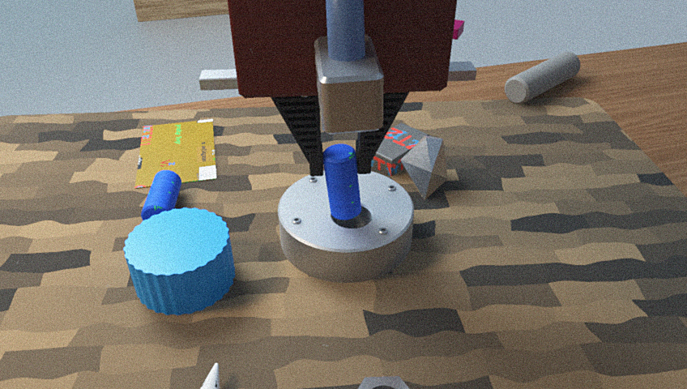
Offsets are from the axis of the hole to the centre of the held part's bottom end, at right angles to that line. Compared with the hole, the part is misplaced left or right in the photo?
Left
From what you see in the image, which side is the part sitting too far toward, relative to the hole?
The left
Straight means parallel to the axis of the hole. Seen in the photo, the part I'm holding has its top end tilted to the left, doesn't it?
Yes
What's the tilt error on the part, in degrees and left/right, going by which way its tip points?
6° right
